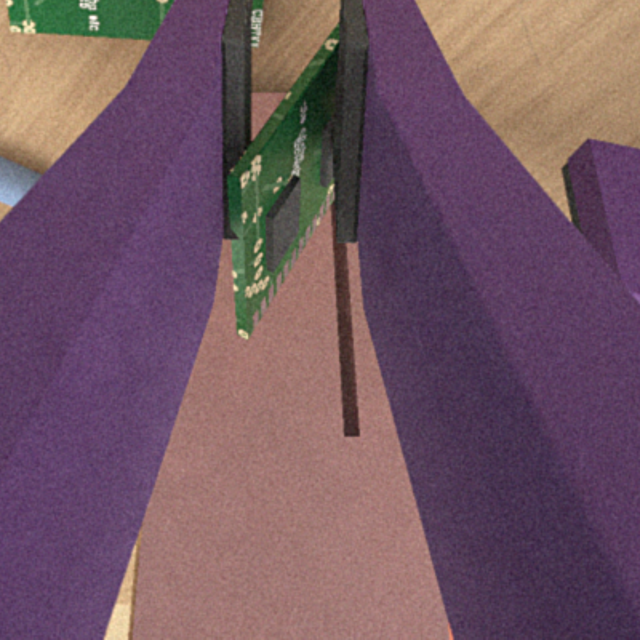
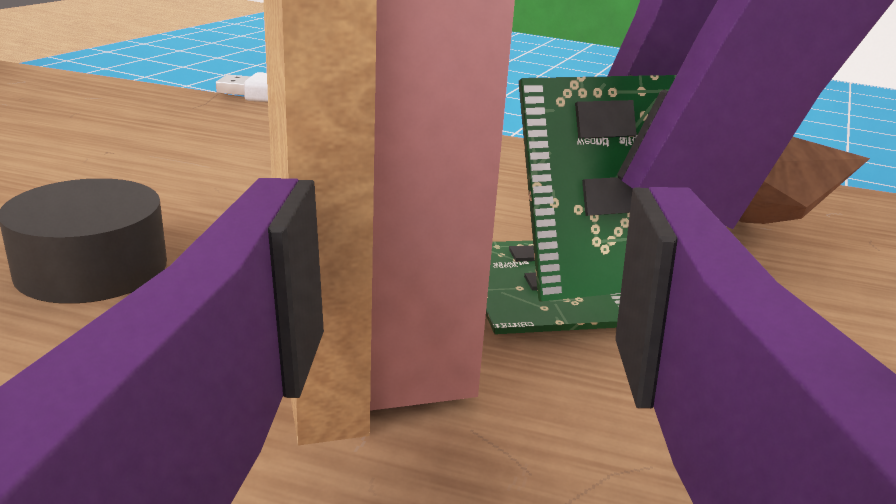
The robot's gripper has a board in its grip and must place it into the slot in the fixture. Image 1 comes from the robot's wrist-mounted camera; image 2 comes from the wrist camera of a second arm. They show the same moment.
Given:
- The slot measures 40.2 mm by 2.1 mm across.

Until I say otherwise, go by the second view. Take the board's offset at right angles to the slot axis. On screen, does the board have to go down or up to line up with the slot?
Up
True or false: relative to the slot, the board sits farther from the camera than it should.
True
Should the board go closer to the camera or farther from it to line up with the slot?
Closer
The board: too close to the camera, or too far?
Too far
